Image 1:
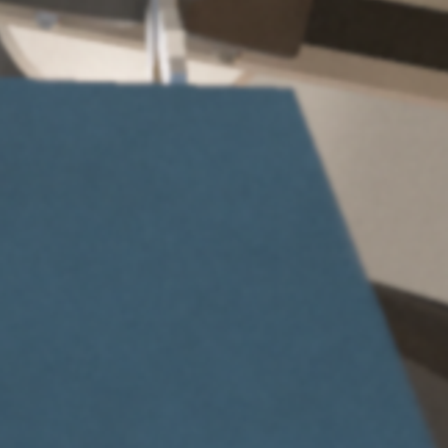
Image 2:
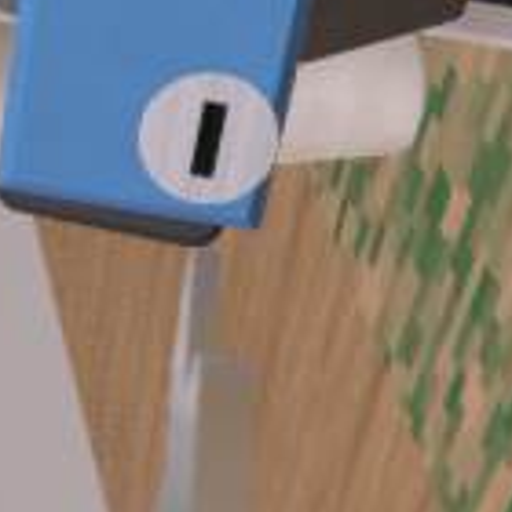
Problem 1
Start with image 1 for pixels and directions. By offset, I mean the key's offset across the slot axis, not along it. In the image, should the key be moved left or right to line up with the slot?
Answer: Right
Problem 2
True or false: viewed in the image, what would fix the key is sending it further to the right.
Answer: True
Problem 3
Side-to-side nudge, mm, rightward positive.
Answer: 1 mm
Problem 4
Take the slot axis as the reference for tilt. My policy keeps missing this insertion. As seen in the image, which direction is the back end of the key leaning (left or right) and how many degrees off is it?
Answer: Left, 1.6 degrees
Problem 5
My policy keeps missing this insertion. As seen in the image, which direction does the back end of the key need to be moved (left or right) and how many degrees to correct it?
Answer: Right, 1.6 degrees
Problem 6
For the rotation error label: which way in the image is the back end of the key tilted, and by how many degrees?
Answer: Left, 1.6°
